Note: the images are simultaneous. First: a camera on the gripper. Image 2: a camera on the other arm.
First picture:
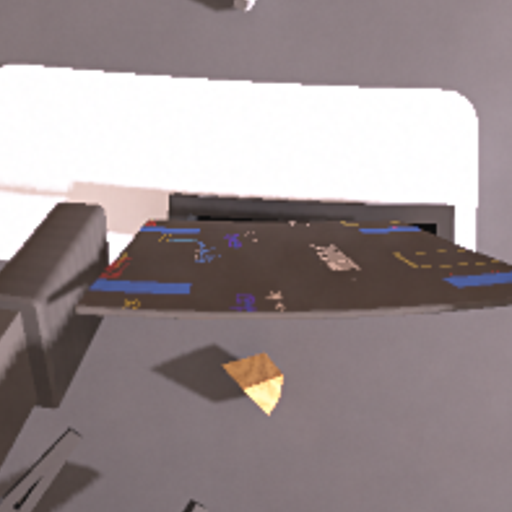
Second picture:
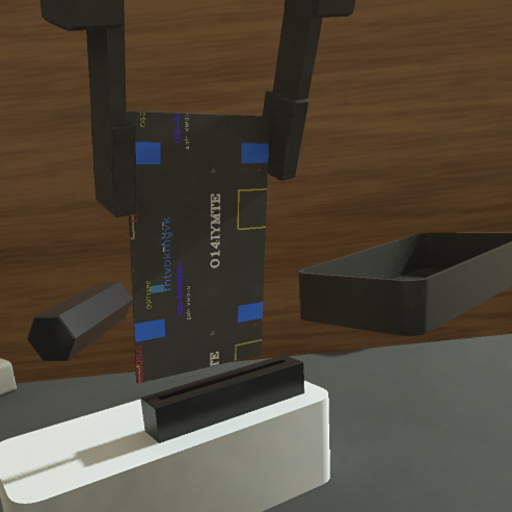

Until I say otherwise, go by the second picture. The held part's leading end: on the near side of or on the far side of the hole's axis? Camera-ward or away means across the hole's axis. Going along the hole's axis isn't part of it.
Near side
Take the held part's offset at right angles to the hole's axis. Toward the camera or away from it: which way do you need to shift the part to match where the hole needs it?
Away
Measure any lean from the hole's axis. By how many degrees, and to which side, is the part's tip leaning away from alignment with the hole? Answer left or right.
5 degrees, left
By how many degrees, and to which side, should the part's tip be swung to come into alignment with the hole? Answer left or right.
5 degrees, right
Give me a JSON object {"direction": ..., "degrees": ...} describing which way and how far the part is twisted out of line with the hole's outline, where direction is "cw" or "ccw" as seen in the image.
{"direction": "ccw", "degrees": 2}
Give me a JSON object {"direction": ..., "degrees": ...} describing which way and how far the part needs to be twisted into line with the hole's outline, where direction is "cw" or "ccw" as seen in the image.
{"direction": "cw", "degrees": 2}
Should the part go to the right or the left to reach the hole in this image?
The right
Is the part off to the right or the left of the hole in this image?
The left
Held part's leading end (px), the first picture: (274, 223)
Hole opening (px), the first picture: (313, 228)
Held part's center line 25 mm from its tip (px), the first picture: (285, 238)
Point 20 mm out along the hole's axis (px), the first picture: (319, 234)
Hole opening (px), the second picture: (225, 378)
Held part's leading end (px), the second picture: (202, 368)
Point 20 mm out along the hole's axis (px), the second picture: (221, 327)
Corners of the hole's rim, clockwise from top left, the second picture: (156, 397), (282, 359), (287, 361), (160, 400)
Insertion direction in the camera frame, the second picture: [0.10, 0.95, 0.30]
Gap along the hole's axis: 6.2 mm
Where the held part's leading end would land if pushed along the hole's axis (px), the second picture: (204, 383)
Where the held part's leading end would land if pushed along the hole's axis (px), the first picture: (274, 222)
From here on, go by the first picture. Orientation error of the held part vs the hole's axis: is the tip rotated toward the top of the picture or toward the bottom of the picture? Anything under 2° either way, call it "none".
Up
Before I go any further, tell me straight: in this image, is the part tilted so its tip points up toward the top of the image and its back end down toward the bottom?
Yes
